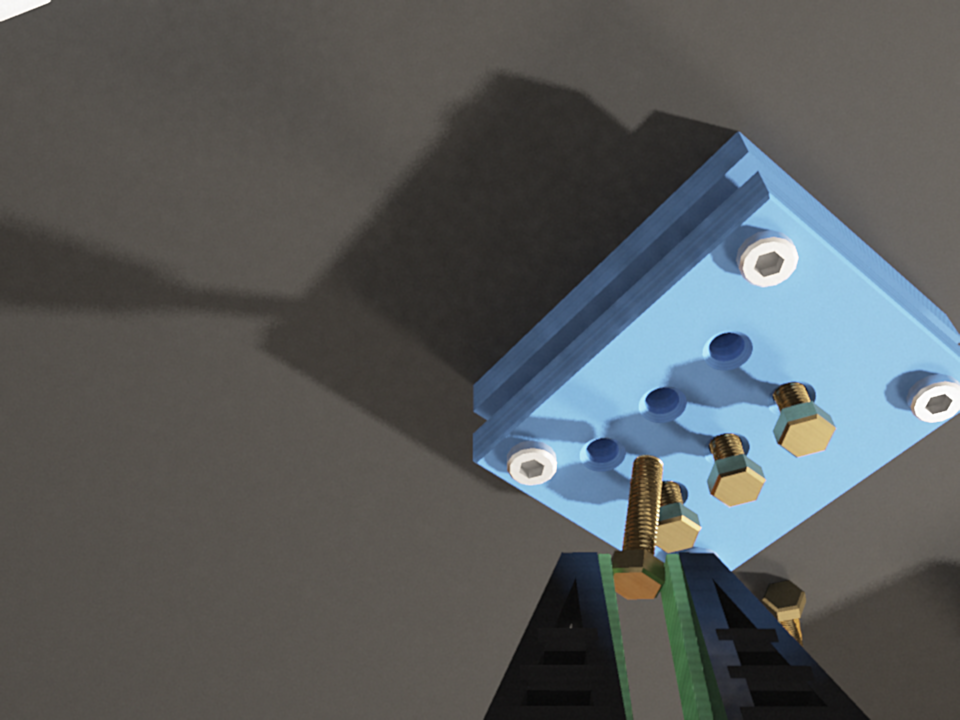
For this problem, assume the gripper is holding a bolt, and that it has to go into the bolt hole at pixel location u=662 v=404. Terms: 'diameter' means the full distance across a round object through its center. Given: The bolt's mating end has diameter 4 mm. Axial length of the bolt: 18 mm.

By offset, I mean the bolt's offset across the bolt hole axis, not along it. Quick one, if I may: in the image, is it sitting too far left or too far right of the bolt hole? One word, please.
left
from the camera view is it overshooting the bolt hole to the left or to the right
to the left
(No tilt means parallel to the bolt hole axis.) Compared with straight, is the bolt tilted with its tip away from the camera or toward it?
It's tilted with its tip toward the camera.
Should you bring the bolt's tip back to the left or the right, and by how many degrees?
The left, 14°
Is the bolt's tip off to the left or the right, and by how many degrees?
The right, 14°
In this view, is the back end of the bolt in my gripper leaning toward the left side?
Yes
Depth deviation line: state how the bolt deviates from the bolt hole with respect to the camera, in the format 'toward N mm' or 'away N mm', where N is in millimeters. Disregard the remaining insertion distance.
away 5.7 mm
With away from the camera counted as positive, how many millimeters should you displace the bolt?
-5.7 mm
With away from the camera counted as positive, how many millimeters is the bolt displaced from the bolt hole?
5.7 mm
